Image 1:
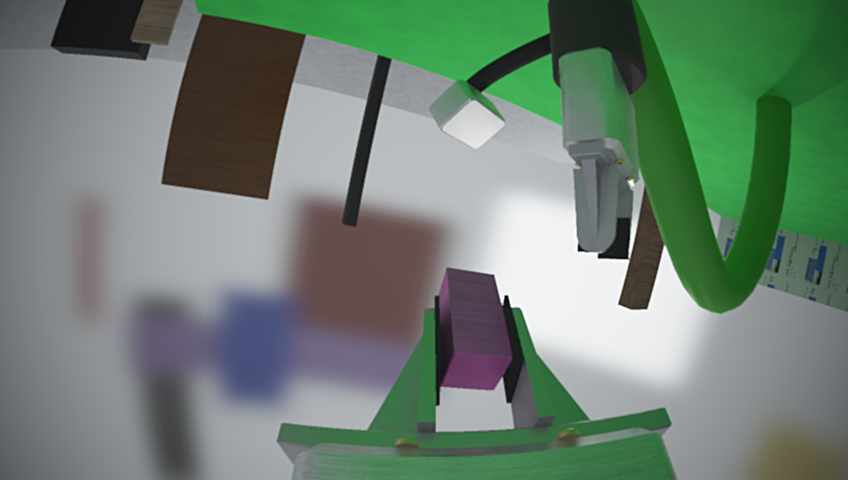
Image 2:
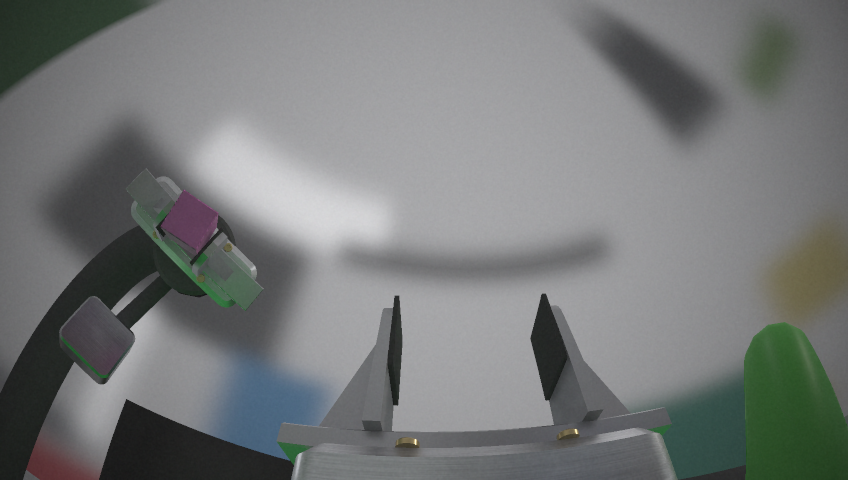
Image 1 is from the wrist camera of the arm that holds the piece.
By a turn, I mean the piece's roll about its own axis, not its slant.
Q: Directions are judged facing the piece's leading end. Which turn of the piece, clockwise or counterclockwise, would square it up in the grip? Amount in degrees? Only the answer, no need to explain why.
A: clockwise, 12 degrees
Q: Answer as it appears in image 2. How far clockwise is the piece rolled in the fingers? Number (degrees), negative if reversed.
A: -12
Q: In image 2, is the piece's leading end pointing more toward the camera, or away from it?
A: toward
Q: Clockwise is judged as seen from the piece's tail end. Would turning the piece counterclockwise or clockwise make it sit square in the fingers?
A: counterclockwise
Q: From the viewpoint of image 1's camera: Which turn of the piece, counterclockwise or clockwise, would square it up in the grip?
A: counterclockwise
